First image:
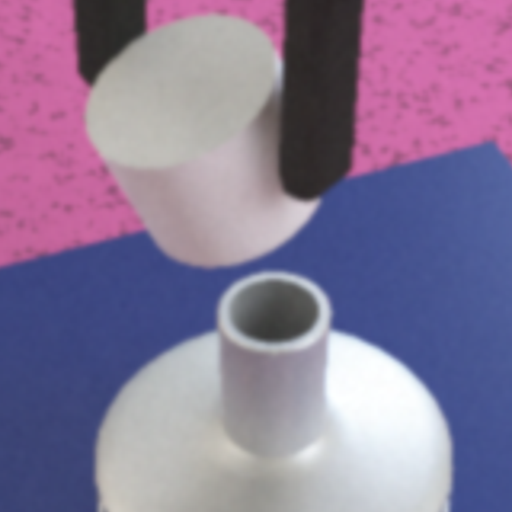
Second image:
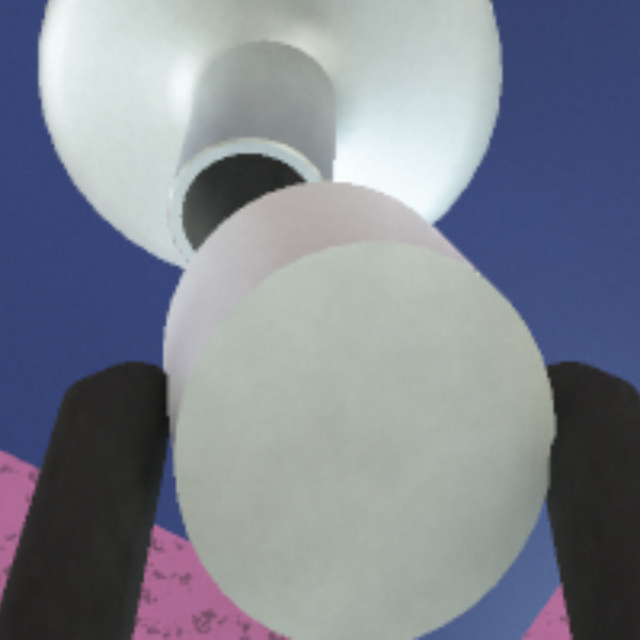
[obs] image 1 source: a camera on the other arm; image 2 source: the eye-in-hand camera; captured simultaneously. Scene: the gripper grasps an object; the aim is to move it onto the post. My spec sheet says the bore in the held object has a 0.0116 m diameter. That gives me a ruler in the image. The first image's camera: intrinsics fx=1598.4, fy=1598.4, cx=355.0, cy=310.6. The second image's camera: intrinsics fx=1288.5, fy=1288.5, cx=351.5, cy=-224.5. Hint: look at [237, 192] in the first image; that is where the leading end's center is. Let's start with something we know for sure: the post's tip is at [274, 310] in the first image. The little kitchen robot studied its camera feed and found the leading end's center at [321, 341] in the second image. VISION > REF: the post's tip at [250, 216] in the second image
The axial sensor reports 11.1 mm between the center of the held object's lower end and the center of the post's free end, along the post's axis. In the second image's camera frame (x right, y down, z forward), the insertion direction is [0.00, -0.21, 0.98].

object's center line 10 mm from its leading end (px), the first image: [194, 115]
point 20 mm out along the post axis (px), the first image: [273, 136]
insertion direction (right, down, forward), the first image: [-0.03, 0.71, 0.70]
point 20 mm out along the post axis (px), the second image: [216, 452]
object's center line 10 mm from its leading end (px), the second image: [356, 414]
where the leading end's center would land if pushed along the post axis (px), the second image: [325, 226]
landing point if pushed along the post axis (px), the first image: [239, 284]

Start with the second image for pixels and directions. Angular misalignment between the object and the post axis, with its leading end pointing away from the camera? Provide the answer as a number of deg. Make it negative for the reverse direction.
19

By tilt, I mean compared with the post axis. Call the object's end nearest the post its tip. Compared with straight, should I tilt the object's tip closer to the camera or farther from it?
Closer to the camera.

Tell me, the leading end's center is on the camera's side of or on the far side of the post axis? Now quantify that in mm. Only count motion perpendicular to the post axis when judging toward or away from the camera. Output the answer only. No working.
far side, 0.3 mm

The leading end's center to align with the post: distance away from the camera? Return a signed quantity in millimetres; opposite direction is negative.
-0.3

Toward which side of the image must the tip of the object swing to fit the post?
Right

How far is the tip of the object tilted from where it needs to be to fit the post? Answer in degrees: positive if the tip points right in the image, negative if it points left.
-9°

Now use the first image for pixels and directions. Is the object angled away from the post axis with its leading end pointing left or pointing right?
right

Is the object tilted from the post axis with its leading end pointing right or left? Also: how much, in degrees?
right, 19°

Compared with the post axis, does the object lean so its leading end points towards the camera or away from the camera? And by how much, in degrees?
away, 7°

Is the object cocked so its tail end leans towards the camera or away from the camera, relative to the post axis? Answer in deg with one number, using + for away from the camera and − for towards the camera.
-7
